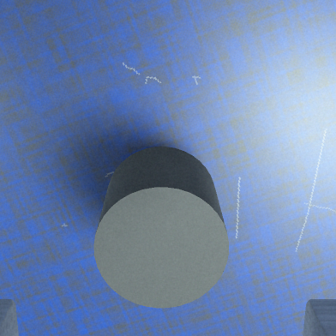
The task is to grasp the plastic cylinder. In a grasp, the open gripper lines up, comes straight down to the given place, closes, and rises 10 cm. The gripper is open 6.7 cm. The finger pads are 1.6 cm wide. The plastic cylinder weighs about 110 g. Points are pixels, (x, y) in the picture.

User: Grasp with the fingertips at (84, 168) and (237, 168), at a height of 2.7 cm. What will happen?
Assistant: It slips out as the fingers close.
